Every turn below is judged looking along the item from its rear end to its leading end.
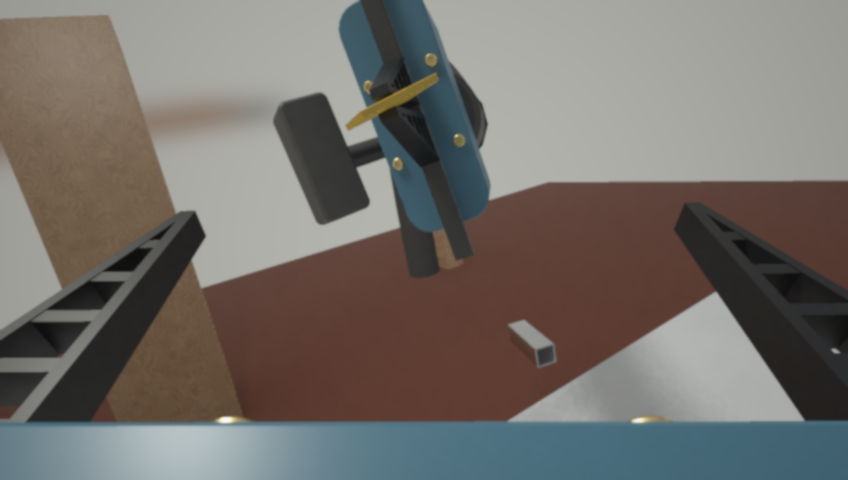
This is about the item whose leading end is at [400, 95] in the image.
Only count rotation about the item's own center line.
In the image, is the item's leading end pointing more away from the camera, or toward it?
toward
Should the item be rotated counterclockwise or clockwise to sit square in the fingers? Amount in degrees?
counterclockwise, 8 deg
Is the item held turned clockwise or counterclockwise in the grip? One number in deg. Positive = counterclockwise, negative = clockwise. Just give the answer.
-8
